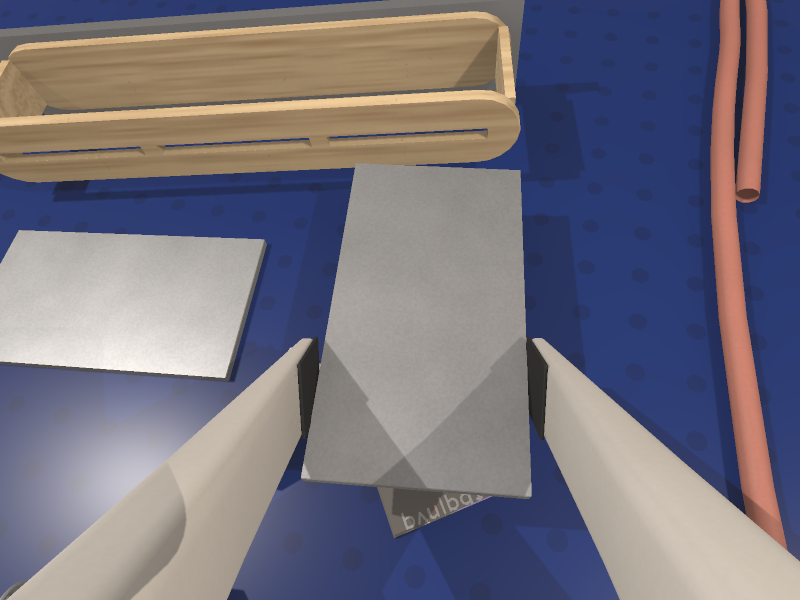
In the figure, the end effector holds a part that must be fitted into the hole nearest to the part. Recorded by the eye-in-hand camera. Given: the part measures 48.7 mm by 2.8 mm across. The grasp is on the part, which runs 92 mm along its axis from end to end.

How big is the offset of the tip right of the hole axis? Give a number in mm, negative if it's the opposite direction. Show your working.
Tip at [437, 169], hole at [406, 137]
Gap along the axis ≈ 13.3 mm
Pushed straight in, it lands at [437, 136]
Its miss has a component of 30.3 px right
Scale that way ≈ 3.21 px/mm
Offset = 30.3 / 3.21 = 9.4 mm
Answer: 9.4

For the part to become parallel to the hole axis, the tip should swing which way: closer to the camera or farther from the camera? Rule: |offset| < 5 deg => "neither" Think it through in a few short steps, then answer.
Tip at [437, 169]
50 mm back along its center line: [426, 317]
If it were straight, that would be at [438, 319]
The difference has a component of 2.1 px closer to the camera
At about 1.77 px/mm, that's 2.1 / 1.77 = 1.2 mm
Its back end leans asin(1.2 / 50) = 1° that way, so its tip points farther from the camera
Answer: neither

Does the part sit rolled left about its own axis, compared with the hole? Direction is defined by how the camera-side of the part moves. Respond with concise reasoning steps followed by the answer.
Across its tip, its midline runs from [356, 166] to [519, 173]
Matched to the hole, that would run from [357, 169] to [520, 169]
So it's rolled about 4° right
Answer: no

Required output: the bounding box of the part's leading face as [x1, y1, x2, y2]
[355, 162, 520, 176]

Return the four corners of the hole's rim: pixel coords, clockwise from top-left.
[326, 136], [488, 128], [487, 138], [329, 146]

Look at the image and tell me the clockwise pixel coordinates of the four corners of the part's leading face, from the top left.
[355, 162], [520, 169], [518, 176], [356, 169]

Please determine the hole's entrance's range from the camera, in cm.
17.2 cm

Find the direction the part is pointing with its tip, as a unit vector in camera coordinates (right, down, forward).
[0.08, -0.86, 0.50]

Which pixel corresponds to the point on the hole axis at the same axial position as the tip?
[405, 170]

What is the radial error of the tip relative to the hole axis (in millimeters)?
9.4 mm
